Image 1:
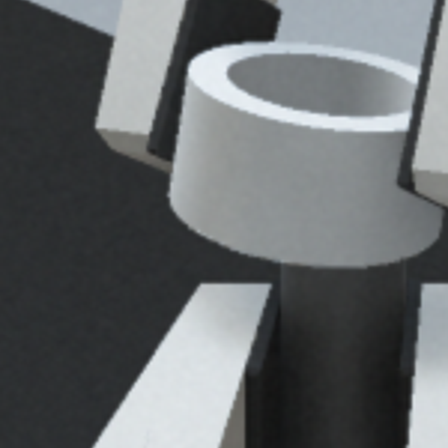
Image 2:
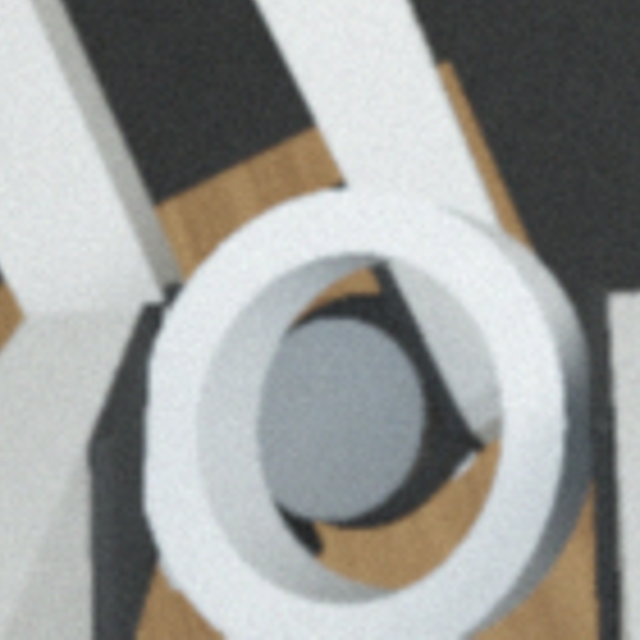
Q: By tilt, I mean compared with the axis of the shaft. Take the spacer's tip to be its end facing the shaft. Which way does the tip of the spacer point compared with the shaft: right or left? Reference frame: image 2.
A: Right

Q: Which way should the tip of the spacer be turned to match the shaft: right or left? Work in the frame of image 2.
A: Left

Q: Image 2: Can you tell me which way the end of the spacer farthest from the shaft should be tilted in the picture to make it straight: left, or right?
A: Right

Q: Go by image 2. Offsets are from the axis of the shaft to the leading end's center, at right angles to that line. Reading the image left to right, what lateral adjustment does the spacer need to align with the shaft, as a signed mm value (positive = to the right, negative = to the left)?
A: -4.3 mm

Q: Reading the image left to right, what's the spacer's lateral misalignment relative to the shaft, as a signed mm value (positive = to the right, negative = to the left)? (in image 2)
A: +4.3 mm

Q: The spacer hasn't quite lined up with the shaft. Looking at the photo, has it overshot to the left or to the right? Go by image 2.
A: It has overshot to the right.
